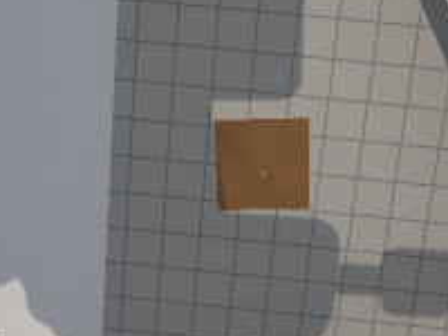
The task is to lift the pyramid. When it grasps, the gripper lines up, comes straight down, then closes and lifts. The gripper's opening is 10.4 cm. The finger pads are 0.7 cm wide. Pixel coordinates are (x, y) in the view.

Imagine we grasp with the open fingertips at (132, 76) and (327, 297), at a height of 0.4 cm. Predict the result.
It slips out of the fingers as they lift.
